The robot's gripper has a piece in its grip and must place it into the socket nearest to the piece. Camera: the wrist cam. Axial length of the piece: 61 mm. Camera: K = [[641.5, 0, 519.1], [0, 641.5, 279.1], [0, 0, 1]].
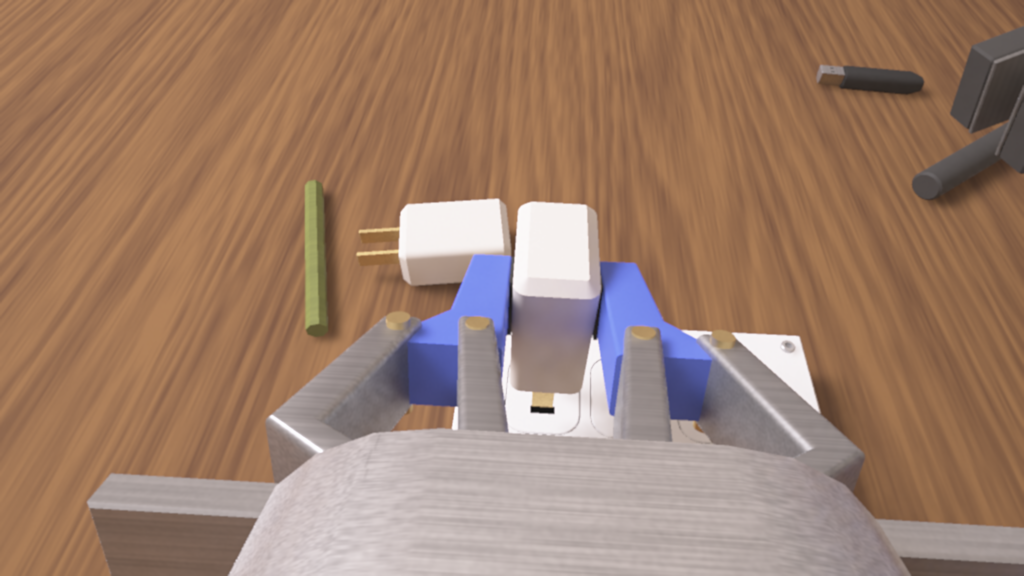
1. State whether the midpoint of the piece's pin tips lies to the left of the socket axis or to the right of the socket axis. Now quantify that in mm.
0 mm
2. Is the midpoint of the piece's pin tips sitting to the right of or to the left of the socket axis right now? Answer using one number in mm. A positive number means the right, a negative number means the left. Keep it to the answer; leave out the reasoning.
0
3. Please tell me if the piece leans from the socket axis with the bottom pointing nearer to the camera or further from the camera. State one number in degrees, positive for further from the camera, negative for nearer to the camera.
-2
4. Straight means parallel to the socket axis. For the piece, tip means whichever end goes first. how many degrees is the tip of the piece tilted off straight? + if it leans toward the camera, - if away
+2°
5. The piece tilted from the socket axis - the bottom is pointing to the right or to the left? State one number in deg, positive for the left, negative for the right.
2
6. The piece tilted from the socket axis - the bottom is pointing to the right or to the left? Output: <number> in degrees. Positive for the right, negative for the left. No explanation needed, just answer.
-2
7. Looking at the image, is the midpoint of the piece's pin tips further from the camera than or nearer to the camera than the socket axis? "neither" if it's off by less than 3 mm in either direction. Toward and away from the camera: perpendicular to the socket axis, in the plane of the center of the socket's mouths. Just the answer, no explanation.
Nearer
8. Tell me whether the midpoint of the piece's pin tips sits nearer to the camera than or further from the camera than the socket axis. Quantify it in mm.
4 mm nearer
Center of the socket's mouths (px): (543, 391)
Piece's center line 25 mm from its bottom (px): (548, 334)
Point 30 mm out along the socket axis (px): (546, 335)
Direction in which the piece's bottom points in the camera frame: [-0.03, 0.68, 0.73]
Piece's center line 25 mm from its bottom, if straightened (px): (544, 337)
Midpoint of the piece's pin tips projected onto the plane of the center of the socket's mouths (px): (541, 403)
